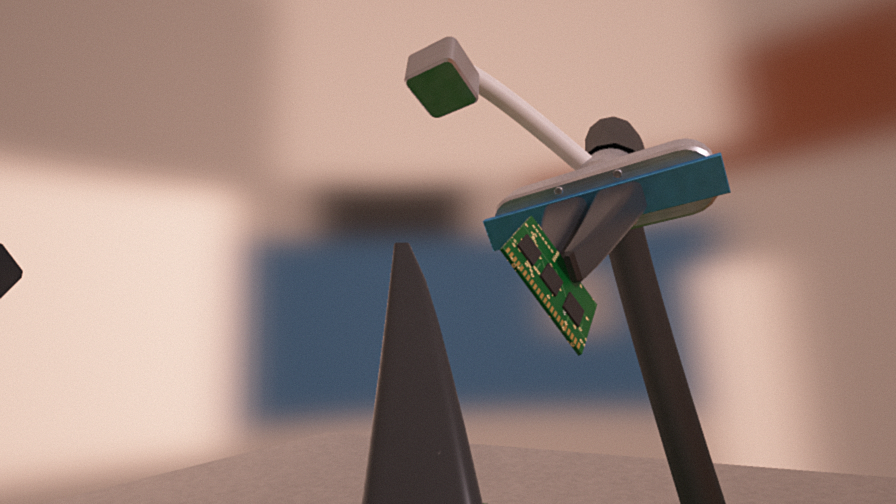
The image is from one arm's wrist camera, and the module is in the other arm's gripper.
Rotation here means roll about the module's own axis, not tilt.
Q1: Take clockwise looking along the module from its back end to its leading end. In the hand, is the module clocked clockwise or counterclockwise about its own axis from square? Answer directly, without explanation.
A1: clockwise
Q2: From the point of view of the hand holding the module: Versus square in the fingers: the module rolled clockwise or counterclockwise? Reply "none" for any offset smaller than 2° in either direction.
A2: clockwise
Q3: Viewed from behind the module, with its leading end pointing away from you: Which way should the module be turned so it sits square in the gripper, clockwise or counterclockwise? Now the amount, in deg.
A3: counterclockwise, 18°
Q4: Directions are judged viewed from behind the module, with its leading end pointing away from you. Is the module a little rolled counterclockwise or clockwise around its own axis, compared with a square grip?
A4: clockwise
